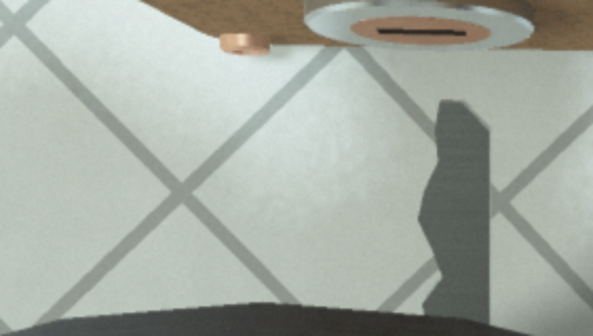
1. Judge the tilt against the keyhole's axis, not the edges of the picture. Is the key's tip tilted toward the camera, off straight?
Yes.

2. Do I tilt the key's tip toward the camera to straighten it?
No.

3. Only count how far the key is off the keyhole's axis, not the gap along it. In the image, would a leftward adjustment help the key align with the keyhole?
Yes

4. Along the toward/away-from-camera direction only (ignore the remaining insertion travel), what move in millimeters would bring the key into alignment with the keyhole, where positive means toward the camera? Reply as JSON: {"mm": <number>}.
{"mm": 3}
